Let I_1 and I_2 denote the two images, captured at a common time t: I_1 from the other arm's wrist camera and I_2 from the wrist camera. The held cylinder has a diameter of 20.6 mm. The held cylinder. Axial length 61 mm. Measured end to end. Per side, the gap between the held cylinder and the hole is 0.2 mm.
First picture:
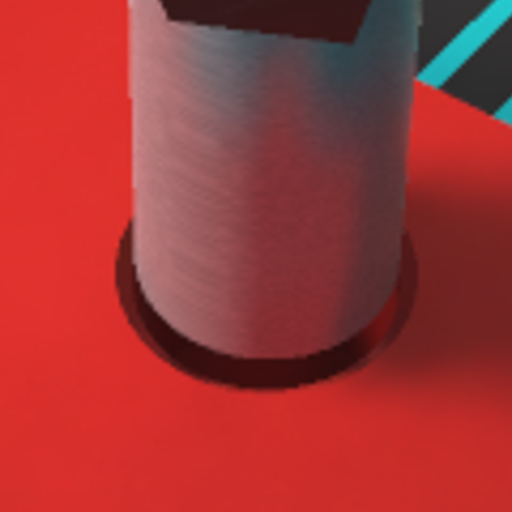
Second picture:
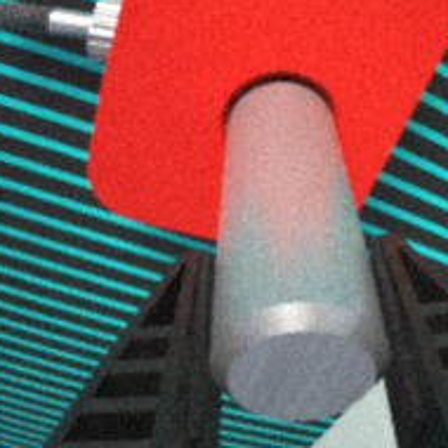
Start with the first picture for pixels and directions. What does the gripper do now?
It's lined up and straight, so guide it straight in.
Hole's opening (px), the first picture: (266, 270)
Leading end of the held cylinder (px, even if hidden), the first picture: (267, 267)
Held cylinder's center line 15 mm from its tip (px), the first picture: (270, 143)
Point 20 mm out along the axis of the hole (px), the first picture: (272, 102)
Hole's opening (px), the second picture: (279, 126)
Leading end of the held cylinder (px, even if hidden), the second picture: (280, 126)
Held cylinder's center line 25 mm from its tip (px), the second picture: (286, 196)
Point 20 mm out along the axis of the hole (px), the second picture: (284, 179)
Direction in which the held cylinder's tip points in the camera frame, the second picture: [-0.07, -0.68, 0.73]
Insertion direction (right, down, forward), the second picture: [-0.07, -0.68, 0.73]
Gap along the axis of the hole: 0.2 mm
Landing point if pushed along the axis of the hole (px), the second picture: (280, 126)
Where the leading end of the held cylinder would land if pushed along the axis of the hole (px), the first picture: (266, 269)
